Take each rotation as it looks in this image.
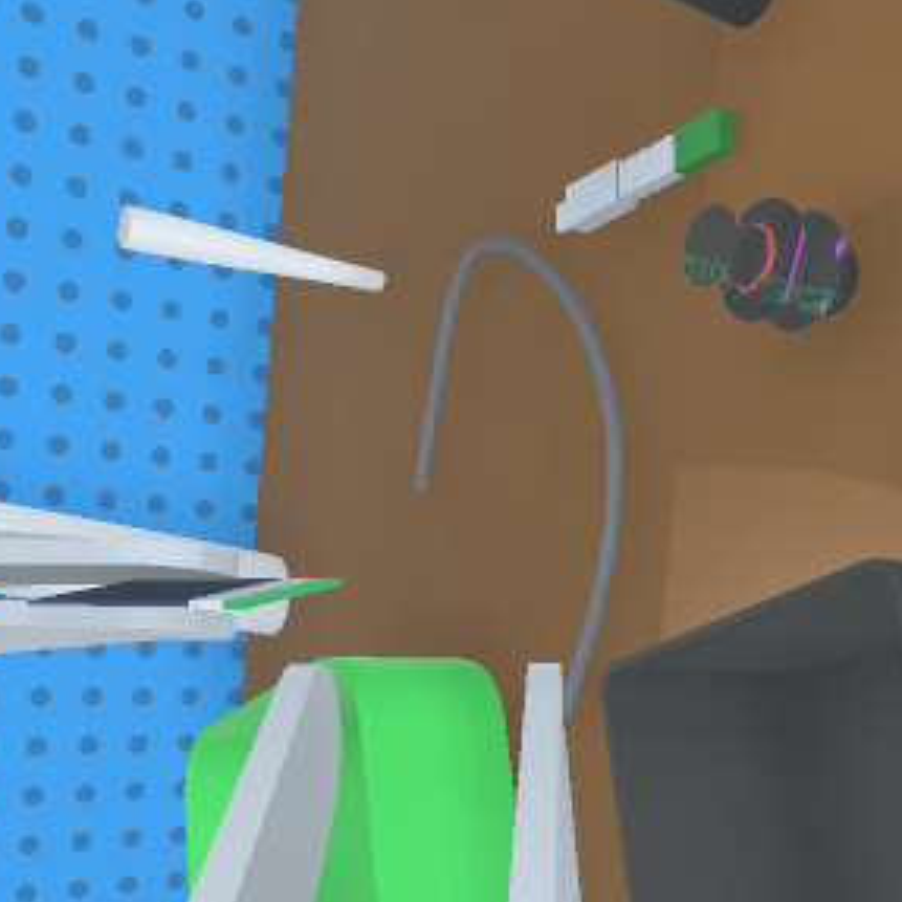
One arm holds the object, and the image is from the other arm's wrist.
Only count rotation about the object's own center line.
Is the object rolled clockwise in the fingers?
No

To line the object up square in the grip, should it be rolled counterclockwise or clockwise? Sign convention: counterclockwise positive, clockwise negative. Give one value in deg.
-16
